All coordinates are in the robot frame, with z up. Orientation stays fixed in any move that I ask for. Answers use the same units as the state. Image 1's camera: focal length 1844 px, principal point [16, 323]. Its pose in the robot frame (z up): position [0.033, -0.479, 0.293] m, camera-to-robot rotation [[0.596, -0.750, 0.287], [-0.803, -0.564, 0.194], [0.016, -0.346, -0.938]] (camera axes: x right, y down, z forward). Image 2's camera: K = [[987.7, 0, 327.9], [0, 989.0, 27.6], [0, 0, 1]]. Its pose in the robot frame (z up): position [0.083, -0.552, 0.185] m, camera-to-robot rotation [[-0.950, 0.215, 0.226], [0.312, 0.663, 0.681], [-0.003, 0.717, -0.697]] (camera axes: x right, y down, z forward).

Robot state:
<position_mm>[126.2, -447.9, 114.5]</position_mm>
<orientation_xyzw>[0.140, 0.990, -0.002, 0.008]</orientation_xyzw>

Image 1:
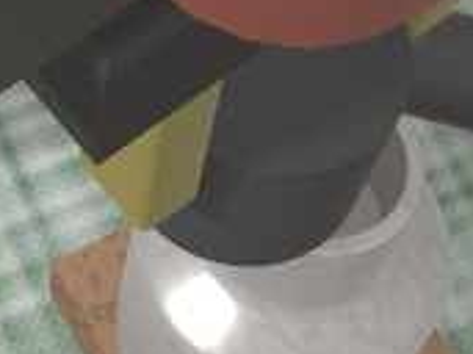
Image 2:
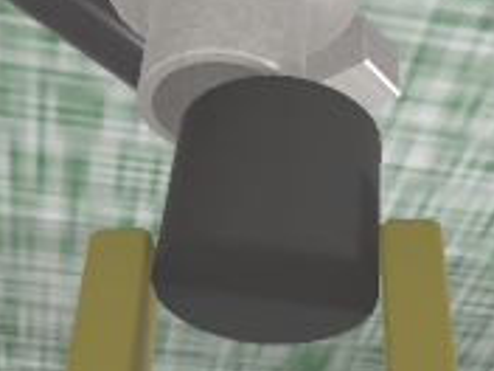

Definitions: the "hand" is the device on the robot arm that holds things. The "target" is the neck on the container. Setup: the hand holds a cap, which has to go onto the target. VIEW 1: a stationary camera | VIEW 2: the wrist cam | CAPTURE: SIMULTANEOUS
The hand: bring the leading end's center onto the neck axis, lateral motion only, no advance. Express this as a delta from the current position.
[5.7, -8.5, 0.0]
